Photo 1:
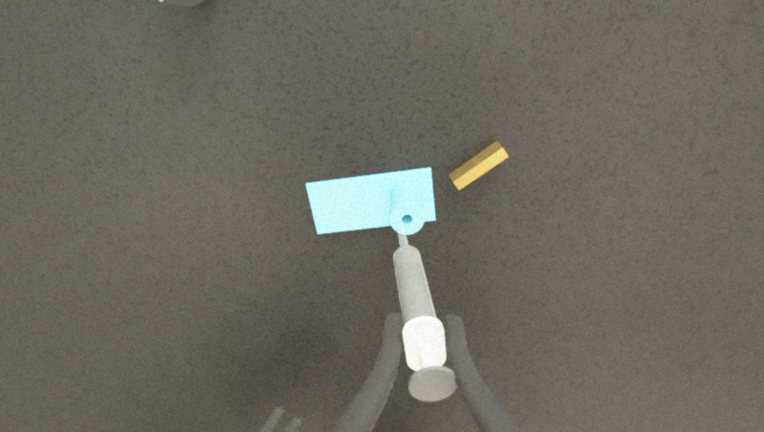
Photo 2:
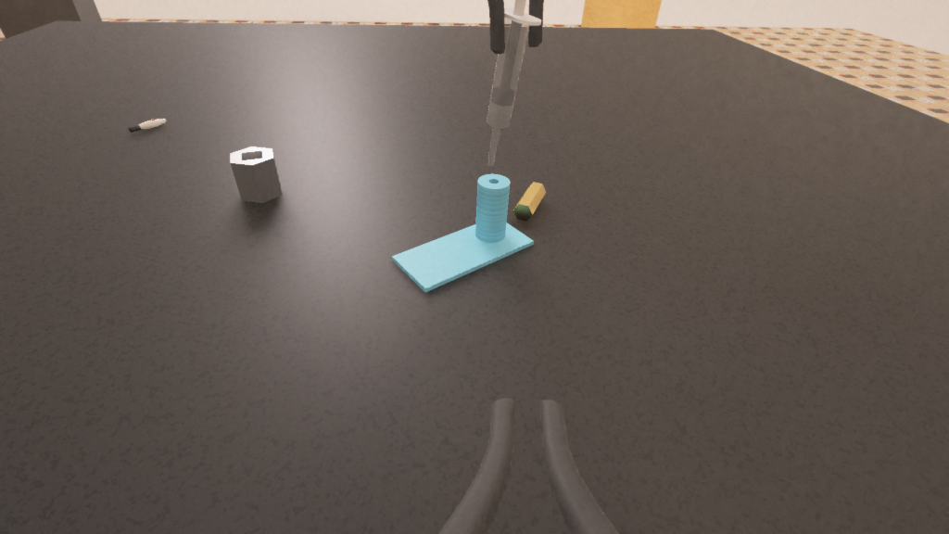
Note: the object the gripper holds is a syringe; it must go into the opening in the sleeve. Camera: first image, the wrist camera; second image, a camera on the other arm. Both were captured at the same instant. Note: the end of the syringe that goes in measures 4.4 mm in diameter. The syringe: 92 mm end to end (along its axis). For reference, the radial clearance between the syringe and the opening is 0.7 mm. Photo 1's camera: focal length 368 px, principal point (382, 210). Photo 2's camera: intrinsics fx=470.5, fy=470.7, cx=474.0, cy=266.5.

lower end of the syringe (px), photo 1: (401, 229)
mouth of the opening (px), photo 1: (407, 219)
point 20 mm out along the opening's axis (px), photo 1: (408, 236)
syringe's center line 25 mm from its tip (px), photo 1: (406, 257)
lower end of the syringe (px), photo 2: (490, 164)
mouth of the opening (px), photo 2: (493, 181)
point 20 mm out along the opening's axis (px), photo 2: (496, 148)
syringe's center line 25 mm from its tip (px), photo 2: (498, 122)
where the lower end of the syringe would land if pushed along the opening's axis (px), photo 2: (489, 183)
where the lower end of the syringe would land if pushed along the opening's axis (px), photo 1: (400, 220)
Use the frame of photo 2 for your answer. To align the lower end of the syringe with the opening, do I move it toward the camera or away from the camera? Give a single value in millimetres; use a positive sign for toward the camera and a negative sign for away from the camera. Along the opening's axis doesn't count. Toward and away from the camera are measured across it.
-2.5
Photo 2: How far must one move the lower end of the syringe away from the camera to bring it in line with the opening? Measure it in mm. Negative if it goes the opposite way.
2.5
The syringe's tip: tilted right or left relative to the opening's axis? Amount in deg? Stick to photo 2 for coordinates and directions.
7 degrees left
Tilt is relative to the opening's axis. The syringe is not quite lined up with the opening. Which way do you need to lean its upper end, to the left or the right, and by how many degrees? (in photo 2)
To the left, 7°
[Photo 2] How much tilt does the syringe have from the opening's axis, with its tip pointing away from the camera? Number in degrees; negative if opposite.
1
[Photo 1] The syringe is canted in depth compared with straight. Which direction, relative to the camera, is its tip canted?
Toward the camera
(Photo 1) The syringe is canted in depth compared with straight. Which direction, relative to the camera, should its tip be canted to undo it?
Away from the camera
